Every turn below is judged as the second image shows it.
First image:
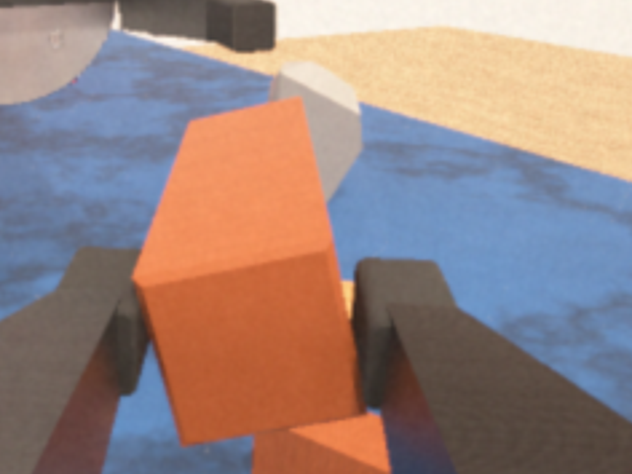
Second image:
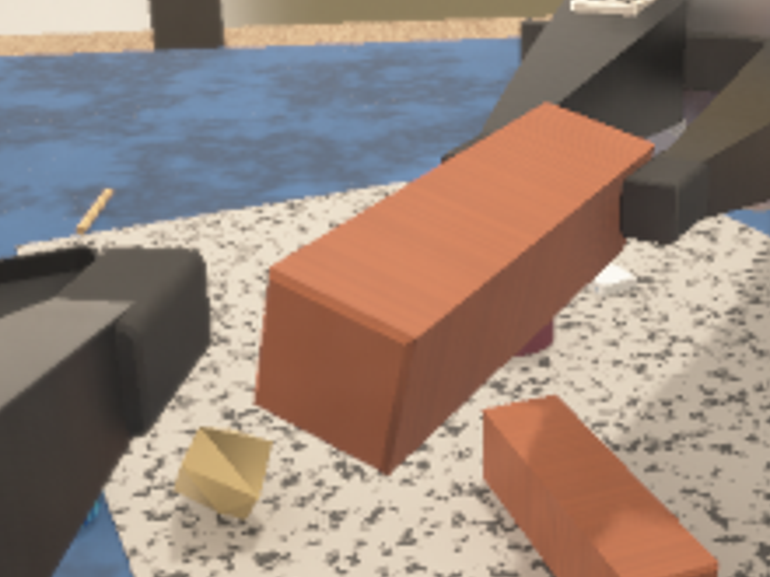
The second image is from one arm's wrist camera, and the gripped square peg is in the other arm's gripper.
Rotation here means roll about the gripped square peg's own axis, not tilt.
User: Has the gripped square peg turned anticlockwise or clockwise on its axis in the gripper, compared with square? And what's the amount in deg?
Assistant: 14.6 degrees clockwise
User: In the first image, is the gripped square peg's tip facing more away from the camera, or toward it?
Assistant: away
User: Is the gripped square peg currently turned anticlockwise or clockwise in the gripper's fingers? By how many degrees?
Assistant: 14.6 degrees clockwise
